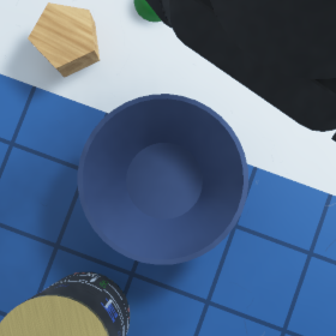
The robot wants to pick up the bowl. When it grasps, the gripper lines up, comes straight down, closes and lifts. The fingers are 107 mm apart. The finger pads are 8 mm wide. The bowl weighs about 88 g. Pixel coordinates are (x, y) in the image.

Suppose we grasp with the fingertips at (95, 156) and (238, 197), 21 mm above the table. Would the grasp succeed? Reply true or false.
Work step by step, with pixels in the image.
Way in: a finger hits the bowl at (242, 193).
Answer: false
